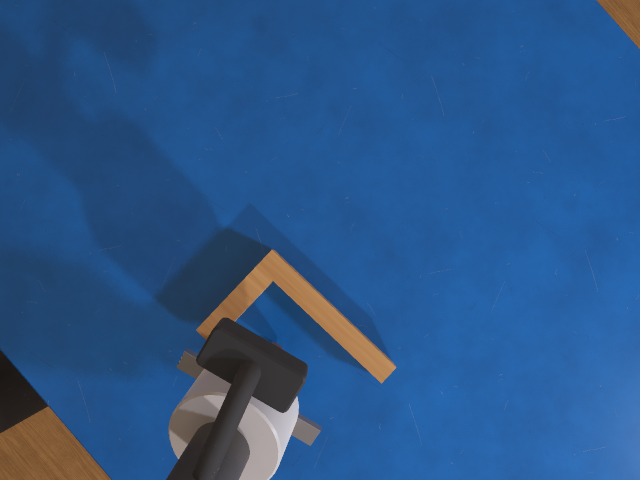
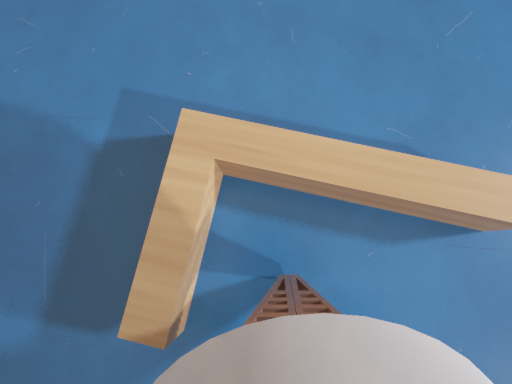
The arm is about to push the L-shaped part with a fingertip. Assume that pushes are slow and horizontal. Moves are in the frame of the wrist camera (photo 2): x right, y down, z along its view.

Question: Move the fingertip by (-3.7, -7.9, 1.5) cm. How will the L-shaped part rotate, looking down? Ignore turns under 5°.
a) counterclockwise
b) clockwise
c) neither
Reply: b
